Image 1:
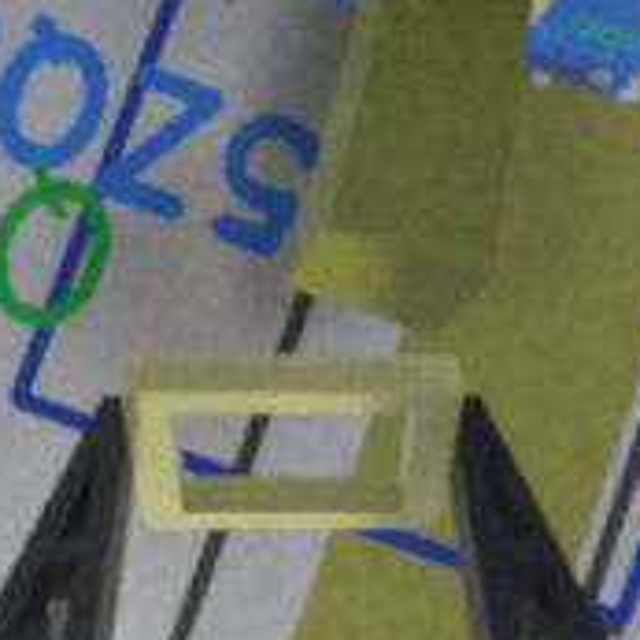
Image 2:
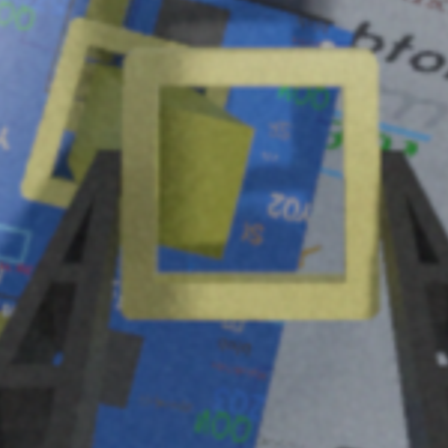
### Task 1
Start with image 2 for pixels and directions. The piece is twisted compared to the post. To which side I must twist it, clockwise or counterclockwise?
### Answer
Clockwise

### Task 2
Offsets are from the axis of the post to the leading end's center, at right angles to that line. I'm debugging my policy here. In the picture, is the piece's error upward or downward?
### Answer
Upward

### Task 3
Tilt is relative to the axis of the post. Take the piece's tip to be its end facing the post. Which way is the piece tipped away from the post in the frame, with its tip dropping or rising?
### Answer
rising

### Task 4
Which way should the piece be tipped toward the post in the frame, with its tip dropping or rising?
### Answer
dropping

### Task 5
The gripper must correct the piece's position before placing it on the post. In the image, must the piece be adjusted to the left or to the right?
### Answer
To the left

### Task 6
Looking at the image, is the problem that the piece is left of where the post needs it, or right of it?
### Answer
It's right of it.

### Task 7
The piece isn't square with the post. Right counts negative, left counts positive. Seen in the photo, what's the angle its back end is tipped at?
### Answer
13.6°

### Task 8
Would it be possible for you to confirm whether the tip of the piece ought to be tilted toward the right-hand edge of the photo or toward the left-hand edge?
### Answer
It ought to be tilted toward the left-hand edge.
